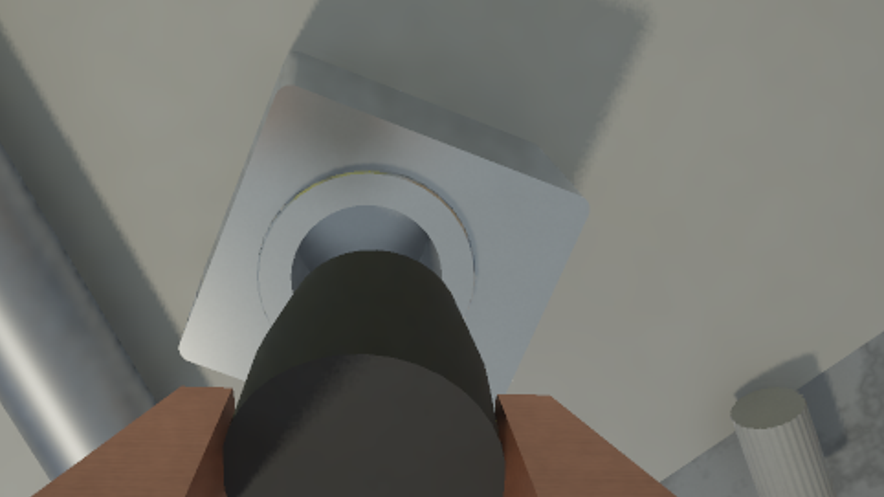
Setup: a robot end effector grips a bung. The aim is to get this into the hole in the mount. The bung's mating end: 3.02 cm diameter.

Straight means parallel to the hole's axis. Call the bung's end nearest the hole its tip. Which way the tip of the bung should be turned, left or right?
It should be turned to the left.
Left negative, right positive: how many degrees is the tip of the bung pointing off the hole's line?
6°
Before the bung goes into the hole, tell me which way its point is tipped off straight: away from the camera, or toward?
Toward
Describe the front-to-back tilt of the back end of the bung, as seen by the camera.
Leaning away from the camera
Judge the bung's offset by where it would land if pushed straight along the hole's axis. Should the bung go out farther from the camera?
Yes
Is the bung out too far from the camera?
No
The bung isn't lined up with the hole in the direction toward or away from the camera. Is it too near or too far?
Too near
